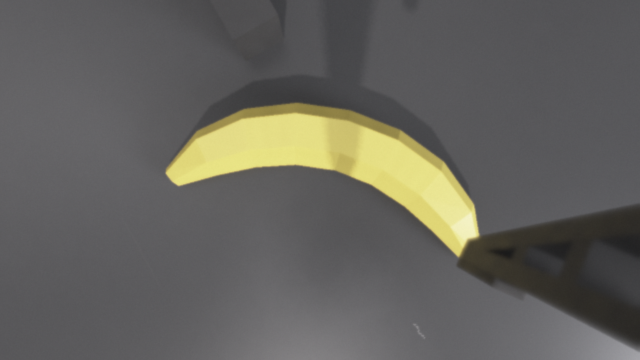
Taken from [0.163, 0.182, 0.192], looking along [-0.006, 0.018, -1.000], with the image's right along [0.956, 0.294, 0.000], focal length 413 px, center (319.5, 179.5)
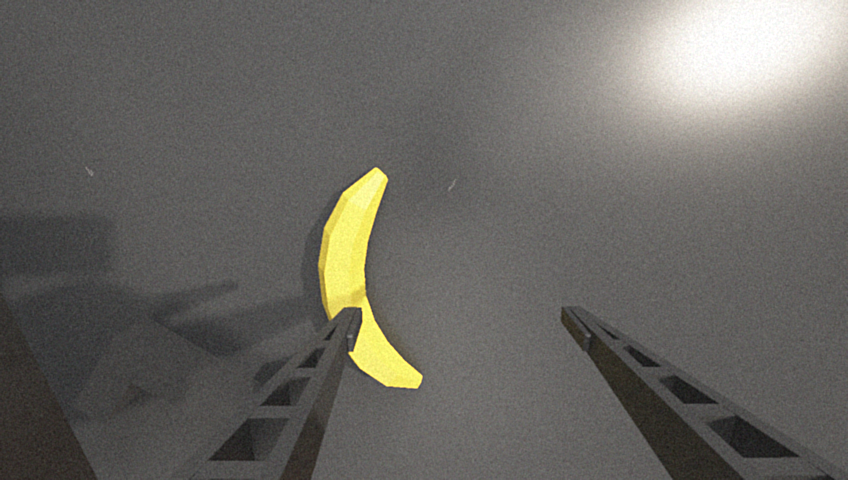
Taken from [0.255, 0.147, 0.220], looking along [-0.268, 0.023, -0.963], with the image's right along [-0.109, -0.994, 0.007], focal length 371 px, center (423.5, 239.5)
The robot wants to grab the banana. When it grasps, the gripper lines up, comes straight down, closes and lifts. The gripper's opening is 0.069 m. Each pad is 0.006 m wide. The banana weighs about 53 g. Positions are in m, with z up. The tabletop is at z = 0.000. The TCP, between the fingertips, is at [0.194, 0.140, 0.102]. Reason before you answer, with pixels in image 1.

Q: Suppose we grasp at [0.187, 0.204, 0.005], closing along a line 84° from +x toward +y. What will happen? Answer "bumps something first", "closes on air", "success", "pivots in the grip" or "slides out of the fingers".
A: Open fingertips: [356, 227] and [416, 88]
Their height above the table: 0.005 m
Way in: clear.
The fingers overlap it by 0.018 m from their tips.
Width at the pads: 0.027 m
Once gripped, the pads press on it about 5° from head-on.
Weight: about 53 g
Center of mass: [337, 158], 0.021 m horizontally from the middle of where it's gripped
The pads can hold that.
Answer: success
